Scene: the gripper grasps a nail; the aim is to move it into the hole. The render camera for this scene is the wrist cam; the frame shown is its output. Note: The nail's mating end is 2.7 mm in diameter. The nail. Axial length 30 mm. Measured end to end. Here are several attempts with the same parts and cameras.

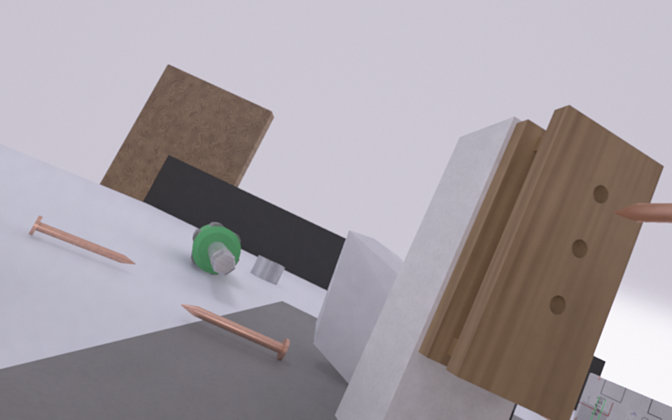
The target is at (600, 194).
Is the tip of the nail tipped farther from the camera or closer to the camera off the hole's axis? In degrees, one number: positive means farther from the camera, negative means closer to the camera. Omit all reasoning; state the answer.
2
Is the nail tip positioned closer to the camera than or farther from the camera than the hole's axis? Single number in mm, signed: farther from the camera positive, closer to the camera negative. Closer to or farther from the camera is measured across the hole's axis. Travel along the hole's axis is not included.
-3
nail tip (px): (615, 212)

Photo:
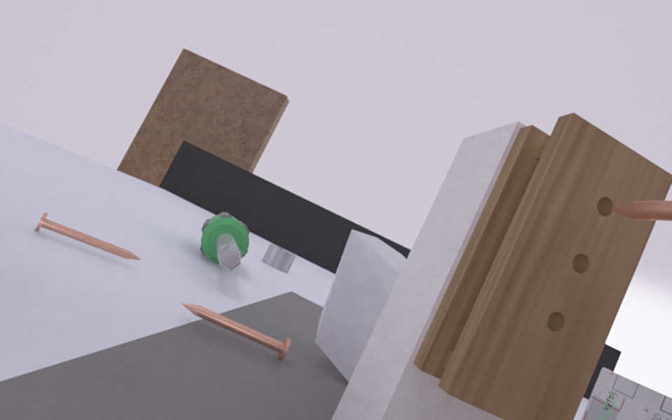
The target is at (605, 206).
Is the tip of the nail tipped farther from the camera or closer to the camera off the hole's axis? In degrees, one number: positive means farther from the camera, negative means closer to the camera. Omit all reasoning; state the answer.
0
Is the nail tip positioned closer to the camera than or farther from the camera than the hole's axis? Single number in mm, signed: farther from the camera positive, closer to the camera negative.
-1
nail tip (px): (612, 210)

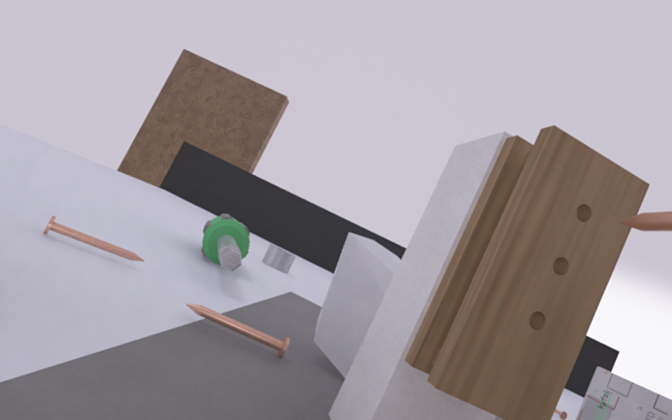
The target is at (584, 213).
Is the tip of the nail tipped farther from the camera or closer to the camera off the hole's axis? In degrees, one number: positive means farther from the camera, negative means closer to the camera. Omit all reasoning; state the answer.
1
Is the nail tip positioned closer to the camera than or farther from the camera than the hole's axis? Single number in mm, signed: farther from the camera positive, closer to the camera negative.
0
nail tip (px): (620, 222)

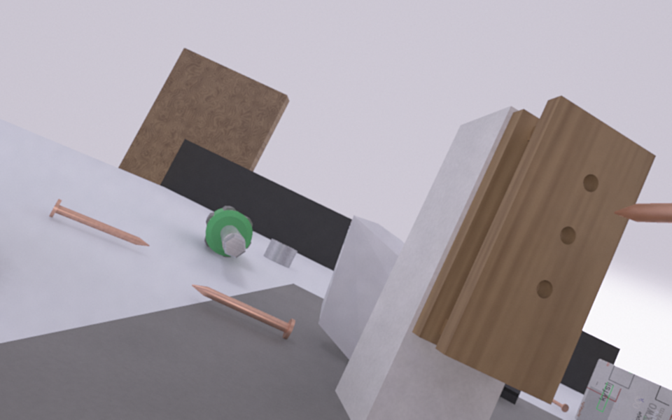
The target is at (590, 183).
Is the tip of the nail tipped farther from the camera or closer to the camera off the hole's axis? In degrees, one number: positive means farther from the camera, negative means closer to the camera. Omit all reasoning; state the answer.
0
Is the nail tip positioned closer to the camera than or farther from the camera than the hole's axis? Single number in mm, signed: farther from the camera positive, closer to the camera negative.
-3
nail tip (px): (615, 212)

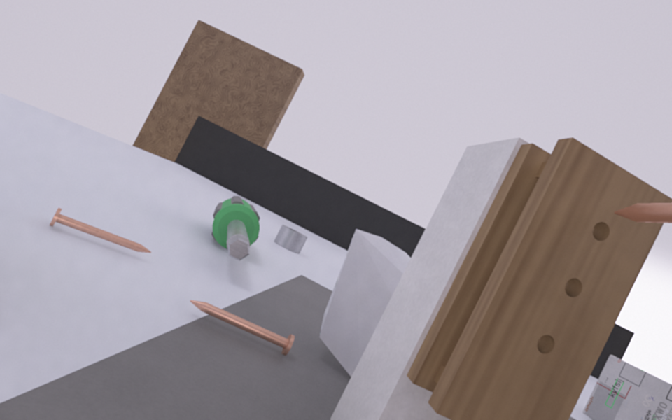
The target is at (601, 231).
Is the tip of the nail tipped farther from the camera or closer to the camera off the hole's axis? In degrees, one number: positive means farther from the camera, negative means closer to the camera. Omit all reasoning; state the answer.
-2
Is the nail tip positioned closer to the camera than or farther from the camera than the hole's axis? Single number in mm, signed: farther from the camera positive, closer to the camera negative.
0
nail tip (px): (615, 212)

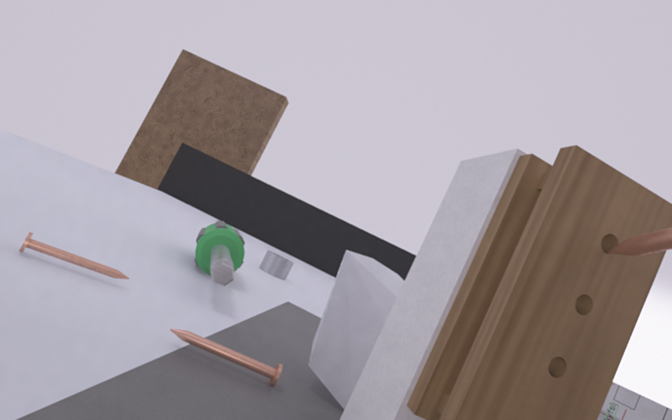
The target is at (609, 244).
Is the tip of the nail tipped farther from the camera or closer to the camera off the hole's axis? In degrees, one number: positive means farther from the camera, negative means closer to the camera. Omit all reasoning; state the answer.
-5
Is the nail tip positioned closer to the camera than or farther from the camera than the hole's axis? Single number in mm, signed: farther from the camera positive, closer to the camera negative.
0
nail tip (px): (608, 252)

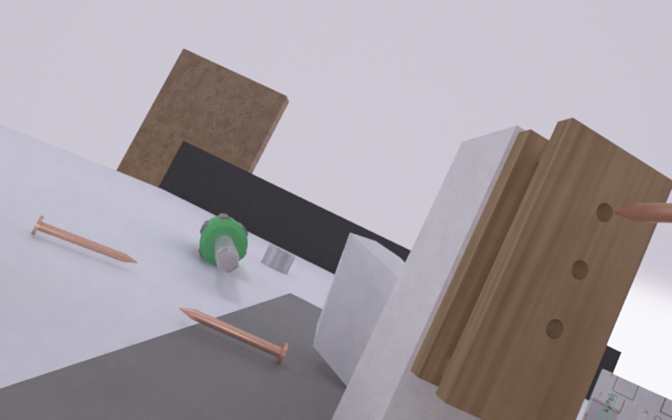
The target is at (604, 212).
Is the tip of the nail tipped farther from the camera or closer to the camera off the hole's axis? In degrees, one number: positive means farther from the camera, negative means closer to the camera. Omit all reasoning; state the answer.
0
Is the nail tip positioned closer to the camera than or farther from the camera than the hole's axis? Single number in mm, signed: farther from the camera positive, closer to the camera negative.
0
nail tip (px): (615, 212)

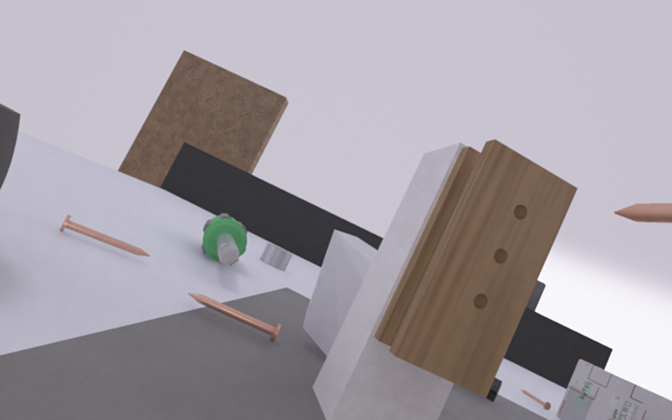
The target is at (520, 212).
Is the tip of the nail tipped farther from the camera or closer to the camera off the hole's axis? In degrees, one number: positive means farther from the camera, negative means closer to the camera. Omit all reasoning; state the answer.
0
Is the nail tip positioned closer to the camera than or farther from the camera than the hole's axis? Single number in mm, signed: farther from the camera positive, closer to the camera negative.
0
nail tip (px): (615, 212)
